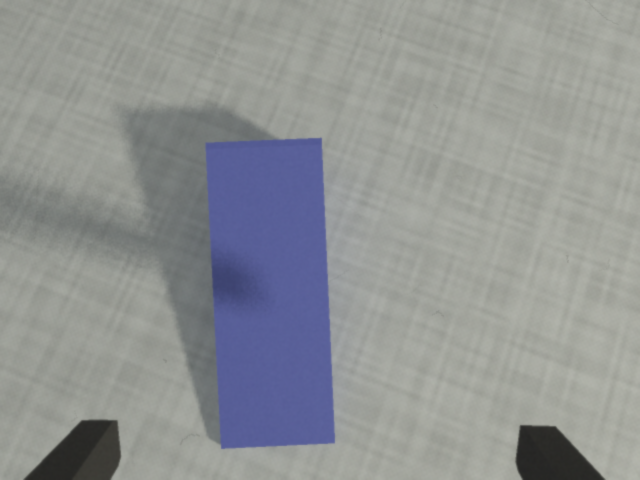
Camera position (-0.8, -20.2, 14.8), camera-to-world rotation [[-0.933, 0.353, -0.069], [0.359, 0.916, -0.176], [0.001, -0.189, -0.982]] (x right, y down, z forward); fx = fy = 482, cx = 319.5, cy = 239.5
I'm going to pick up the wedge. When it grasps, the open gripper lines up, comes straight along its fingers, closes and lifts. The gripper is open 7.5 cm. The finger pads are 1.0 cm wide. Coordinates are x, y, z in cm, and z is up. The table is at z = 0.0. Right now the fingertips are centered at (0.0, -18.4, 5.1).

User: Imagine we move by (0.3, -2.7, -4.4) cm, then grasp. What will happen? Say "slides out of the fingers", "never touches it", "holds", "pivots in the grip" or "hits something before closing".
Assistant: holds

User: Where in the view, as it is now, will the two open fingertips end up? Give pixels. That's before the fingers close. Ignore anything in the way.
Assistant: (143, 315) and (404, 319)

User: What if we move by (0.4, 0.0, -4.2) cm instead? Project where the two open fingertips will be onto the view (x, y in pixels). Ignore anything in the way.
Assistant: (168, 410) and (442, 414)

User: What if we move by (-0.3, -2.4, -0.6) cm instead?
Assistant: (110, 315) and (468, 320)

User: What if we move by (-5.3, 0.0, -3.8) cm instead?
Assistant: (362, 334) and (636, 337)
